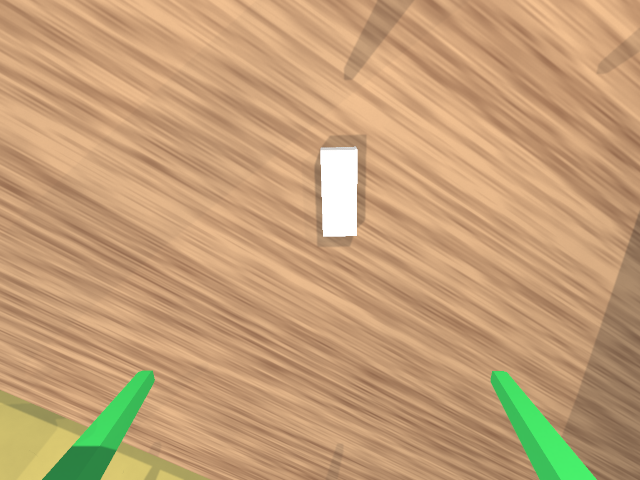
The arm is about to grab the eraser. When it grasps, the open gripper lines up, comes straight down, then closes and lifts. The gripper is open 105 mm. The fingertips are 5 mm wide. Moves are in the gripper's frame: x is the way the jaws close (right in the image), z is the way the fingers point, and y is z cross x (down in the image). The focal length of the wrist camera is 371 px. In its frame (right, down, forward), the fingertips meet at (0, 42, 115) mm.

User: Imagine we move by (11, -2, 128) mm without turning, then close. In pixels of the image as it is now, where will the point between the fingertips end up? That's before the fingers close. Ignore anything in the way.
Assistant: (343, 226)

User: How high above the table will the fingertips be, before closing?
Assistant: 7 mm

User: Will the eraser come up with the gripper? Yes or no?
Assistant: Yes

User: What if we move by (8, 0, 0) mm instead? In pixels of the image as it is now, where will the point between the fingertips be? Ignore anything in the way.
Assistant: (345, 375)

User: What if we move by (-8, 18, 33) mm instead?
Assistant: (304, 353)

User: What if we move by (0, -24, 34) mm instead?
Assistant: (320, 258)

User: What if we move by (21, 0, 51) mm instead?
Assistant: (371, 291)

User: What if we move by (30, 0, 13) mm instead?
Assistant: (410, 348)

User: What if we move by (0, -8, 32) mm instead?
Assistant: (321, 297)
